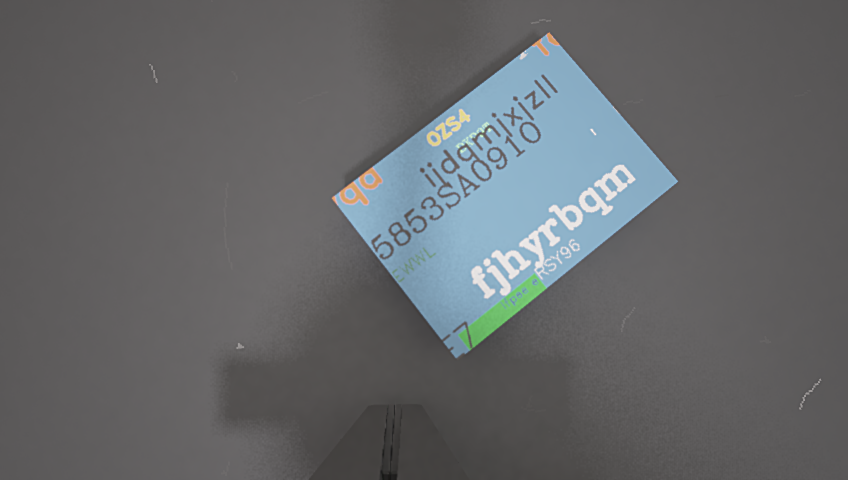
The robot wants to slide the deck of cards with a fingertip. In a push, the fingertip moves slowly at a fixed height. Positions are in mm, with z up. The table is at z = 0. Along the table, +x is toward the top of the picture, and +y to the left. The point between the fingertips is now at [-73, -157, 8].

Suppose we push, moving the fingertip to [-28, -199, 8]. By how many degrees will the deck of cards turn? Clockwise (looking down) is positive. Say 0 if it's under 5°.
-23
